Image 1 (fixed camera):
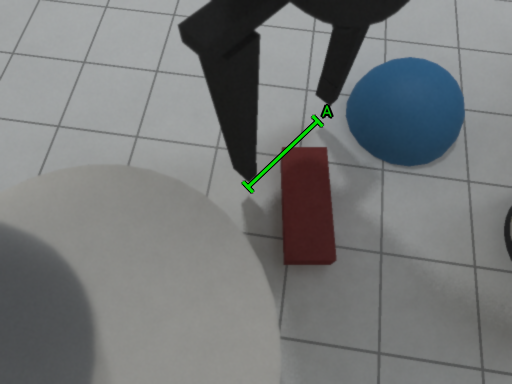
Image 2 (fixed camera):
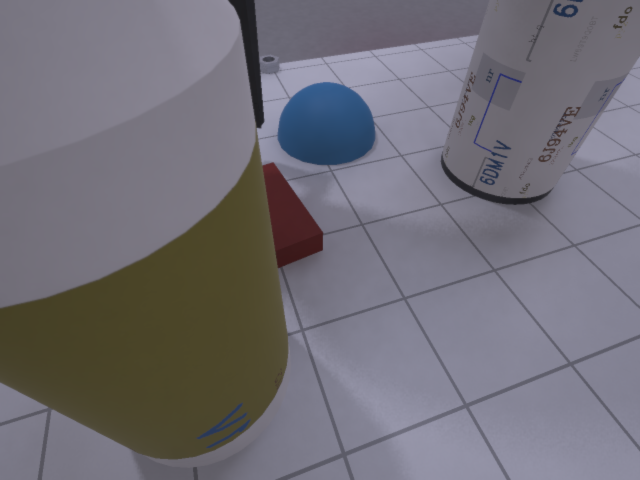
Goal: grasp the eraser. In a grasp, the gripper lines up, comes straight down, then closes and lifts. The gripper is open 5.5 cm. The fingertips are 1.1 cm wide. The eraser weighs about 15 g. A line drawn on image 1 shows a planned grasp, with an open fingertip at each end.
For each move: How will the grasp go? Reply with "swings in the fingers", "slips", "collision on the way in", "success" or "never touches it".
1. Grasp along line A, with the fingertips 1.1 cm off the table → slips
